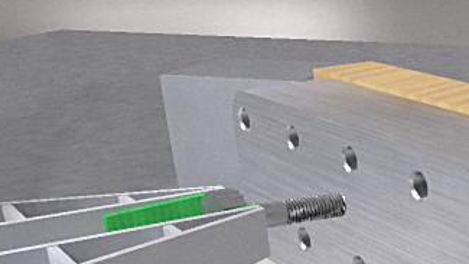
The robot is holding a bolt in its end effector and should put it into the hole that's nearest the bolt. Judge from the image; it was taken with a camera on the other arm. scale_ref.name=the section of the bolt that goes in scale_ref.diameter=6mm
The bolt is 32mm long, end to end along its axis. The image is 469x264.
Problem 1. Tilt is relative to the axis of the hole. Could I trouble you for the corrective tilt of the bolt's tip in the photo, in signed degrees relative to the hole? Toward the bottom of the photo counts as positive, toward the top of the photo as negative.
-6°

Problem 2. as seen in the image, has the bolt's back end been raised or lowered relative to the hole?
it's been raised.
